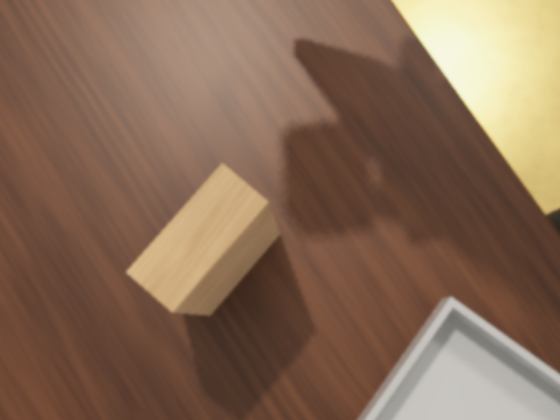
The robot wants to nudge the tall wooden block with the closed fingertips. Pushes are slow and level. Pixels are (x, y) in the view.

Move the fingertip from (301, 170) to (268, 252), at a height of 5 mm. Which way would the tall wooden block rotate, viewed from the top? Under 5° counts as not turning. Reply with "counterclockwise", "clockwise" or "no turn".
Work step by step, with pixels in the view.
In the view, it goes mostly down.
The center of mass is at (215, 250). Projected to the push's height, it's at (227, 258).
The push's line passes right of the center of mass.
Pushing down, right of the center of mass, turns it clockwise.
Answer: clockwise
